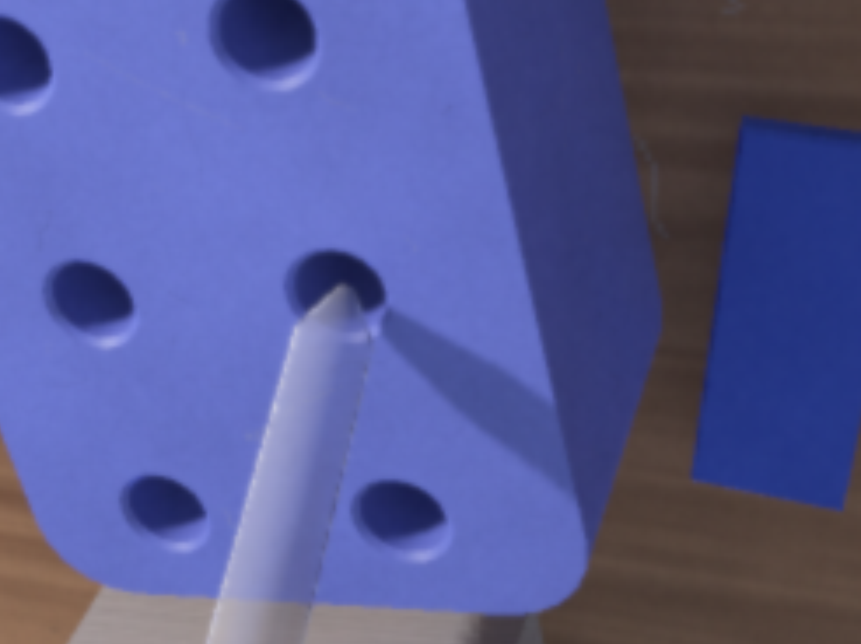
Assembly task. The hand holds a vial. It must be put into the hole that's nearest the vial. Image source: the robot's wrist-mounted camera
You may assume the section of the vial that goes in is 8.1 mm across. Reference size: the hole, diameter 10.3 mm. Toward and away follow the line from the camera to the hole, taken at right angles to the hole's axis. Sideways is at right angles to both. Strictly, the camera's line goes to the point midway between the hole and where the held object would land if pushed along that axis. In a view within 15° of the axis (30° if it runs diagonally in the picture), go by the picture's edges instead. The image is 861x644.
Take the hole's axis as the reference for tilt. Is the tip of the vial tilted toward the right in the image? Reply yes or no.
no
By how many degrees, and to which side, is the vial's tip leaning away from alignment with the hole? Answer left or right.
10 degrees, left
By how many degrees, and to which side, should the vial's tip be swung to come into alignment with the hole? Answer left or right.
10 degrees, right
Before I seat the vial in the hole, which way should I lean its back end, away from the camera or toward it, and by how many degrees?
Toward the camera, by 4 degrees.
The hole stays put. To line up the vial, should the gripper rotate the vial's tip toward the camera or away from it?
Rotate the tip 4° away from the camera.
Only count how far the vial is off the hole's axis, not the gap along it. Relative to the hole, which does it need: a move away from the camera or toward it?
away
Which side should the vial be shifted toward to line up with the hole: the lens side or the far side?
the far side
